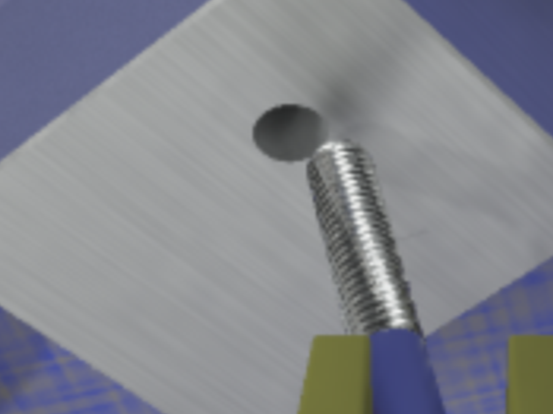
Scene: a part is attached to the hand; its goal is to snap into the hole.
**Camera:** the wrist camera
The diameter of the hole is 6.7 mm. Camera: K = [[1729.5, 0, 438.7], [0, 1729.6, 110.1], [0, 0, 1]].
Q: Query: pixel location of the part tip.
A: (339, 165)
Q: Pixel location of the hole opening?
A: (290, 133)
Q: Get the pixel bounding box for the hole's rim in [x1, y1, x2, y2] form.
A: [252, 104, 328, 162]
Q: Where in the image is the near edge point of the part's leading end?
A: (338, 139)
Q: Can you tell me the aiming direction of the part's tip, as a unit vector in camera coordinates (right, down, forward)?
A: [-0.22, -0.62, 0.75]
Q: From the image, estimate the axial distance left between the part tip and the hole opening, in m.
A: 0.004 m
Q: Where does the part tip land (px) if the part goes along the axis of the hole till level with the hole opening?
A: (337, 137)
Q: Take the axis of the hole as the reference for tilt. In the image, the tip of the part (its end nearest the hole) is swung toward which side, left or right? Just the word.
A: left
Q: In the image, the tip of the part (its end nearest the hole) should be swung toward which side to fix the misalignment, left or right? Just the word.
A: right
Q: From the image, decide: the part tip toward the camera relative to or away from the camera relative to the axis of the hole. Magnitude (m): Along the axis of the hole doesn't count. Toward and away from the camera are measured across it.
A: away, 0.001 m
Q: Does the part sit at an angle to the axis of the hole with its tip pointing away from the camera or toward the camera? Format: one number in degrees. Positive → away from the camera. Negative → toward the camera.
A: 0
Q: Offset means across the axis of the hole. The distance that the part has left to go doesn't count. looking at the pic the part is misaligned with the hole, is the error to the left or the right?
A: to the right
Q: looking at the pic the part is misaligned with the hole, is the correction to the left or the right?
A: to the left
